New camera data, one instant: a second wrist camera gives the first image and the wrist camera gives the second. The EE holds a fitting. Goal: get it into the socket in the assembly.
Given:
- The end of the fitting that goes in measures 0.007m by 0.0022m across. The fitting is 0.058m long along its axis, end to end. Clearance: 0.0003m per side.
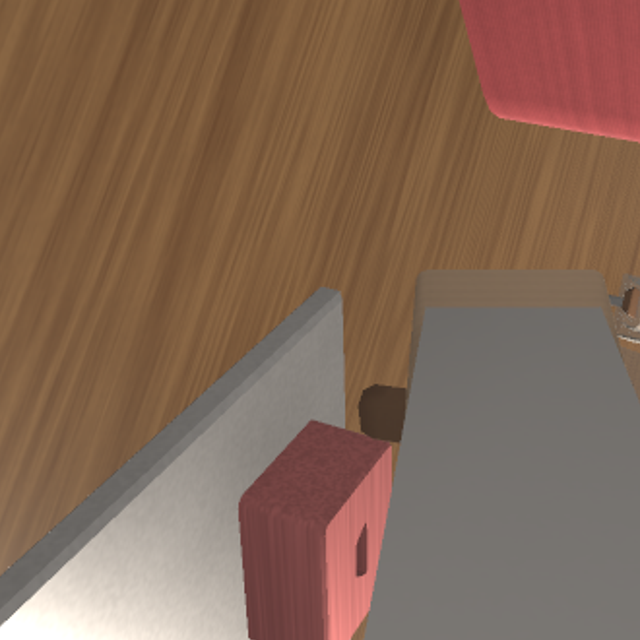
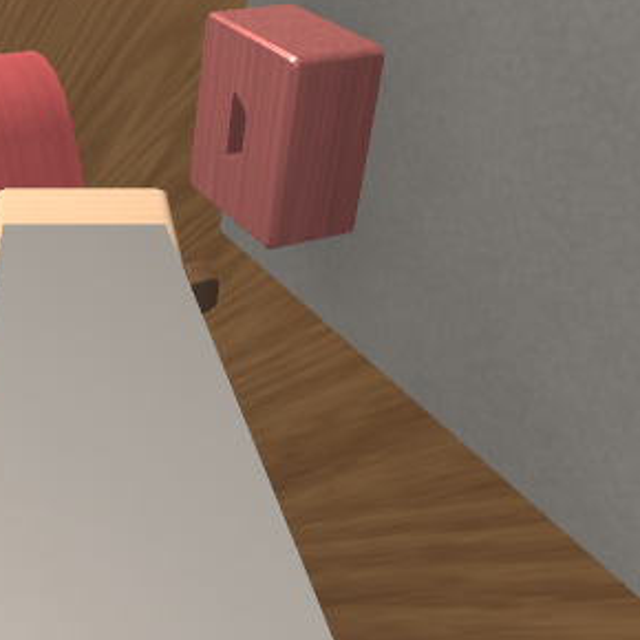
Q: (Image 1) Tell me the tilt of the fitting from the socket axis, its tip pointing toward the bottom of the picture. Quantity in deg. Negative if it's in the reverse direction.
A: 6
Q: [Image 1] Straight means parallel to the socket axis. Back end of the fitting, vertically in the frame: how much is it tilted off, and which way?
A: 6°, up
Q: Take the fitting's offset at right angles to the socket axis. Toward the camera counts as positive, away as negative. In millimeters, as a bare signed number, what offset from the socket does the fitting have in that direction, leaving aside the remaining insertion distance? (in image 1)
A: 14
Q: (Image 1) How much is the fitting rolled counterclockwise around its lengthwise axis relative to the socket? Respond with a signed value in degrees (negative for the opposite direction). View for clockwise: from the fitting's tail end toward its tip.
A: 0
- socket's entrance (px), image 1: (361, 554)
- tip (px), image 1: (362, 414)
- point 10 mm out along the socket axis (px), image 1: (440, 580)
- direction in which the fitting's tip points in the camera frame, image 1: [-0.94, -0.08, 0.33]
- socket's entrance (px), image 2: (236, 129)
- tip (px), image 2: (214, 288)
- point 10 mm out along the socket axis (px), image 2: (154, 142)
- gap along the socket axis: 0 mm
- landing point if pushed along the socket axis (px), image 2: (217, 287)
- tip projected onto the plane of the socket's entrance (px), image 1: (359, 413)
